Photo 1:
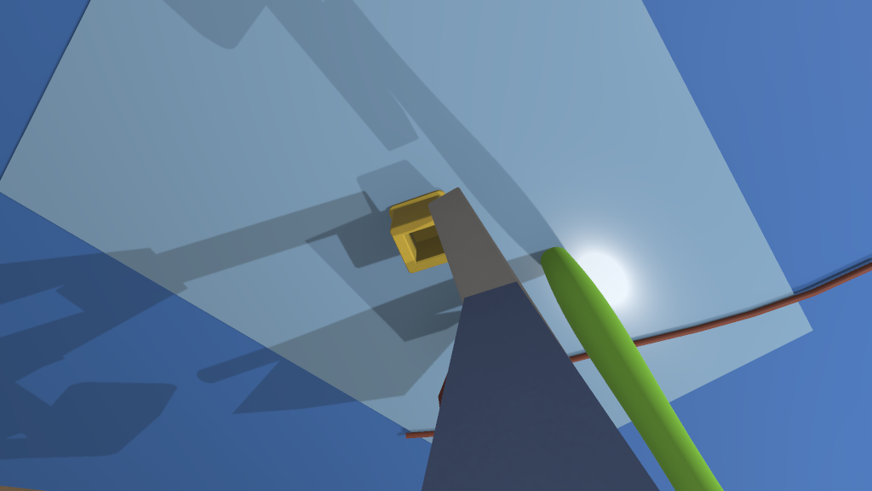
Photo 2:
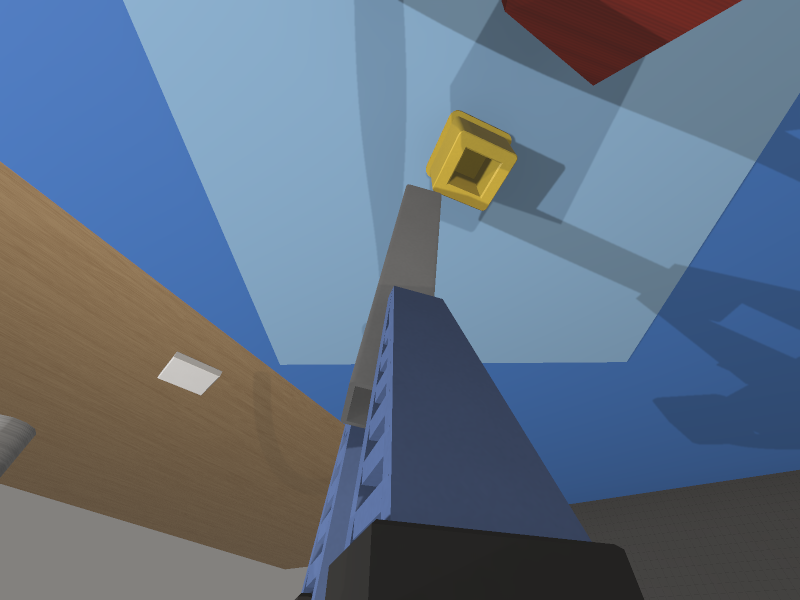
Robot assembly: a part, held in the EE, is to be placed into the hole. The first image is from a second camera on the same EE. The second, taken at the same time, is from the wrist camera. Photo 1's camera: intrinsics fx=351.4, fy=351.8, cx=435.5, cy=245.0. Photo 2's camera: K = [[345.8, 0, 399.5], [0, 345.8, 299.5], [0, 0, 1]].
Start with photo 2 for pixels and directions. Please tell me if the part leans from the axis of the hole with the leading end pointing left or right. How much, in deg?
5.0° right

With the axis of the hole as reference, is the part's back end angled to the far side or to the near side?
Near side

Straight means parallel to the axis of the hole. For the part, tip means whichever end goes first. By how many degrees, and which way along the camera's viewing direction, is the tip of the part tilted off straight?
4.3° away from the camera

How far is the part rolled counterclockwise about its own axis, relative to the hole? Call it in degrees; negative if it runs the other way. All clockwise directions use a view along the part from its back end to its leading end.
9.0

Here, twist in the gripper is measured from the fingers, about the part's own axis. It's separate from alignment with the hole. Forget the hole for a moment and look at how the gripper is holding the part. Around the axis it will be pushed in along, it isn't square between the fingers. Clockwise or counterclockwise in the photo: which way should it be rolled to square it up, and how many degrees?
clockwise, 6.8 degrees

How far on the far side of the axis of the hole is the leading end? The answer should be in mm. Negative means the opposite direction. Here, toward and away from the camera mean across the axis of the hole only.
3.1

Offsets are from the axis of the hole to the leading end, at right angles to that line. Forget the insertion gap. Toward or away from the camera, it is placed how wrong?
Too far away from the camera

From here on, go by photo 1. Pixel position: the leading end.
(451, 209)

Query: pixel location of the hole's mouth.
(425, 244)

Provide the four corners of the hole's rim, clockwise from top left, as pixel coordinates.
(404, 235), (436, 225), (446, 252), (416, 262)

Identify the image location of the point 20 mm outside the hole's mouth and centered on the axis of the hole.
(426, 267)

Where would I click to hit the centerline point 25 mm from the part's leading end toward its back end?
(463, 235)

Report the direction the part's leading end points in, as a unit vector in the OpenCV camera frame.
[-0.15, -0.46, 0.87]

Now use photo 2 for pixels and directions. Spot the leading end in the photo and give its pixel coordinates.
(419, 205)

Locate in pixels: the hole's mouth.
(473, 174)

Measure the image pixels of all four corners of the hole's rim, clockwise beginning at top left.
(466, 148), (500, 163), (480, 197), (448, 184)

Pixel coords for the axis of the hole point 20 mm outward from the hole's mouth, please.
(481, 195)

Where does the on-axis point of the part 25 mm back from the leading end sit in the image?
(414, 234)

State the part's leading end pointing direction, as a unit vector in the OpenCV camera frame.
[0.12, -0.63, 0.77]

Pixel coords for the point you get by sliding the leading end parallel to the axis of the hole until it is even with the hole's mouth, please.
(419, 195)

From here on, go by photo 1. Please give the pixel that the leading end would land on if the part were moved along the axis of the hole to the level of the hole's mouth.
(449, 200)

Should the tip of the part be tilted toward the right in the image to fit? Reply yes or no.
yes

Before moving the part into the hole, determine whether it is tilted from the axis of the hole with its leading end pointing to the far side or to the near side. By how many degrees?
1.3° to the far side
